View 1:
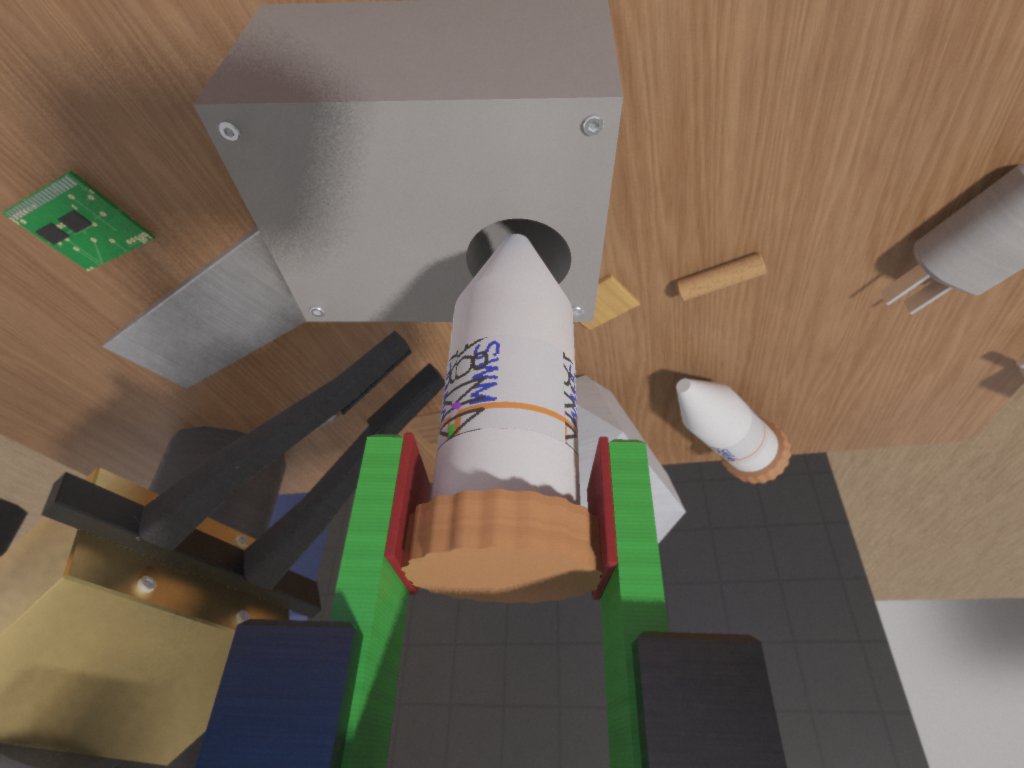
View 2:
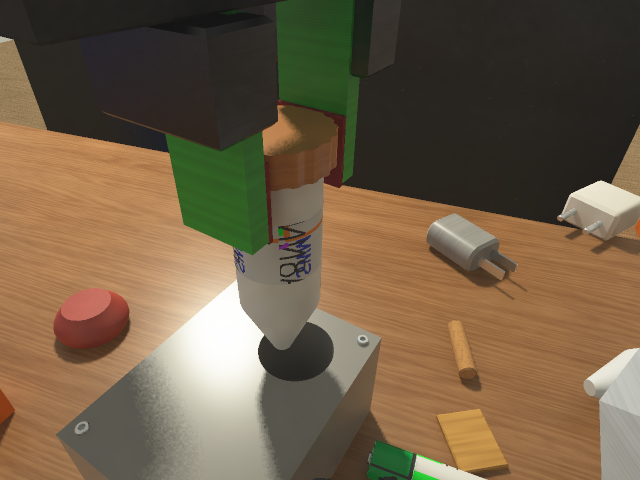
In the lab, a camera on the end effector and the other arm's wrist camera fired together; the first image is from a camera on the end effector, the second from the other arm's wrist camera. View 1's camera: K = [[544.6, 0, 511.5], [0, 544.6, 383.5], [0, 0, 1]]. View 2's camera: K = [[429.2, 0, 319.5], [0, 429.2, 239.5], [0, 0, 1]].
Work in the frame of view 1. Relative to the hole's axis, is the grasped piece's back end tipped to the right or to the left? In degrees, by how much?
0 degrees
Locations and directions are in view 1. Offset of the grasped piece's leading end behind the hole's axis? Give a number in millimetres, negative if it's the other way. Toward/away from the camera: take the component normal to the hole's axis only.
-5.9
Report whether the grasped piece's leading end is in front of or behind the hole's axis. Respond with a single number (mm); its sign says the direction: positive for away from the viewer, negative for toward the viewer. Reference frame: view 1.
-5.9
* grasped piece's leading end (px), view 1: (516, 244)
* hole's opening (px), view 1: (518, 261)
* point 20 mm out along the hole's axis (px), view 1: (516, 317)
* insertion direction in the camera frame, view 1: [0.03, -0.82, 0.57]
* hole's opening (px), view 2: (296, 348)
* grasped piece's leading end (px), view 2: (282, 342)
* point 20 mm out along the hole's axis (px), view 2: (295, 311)
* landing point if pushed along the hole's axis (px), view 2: (282, 342)
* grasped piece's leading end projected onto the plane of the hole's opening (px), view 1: (516, 244)
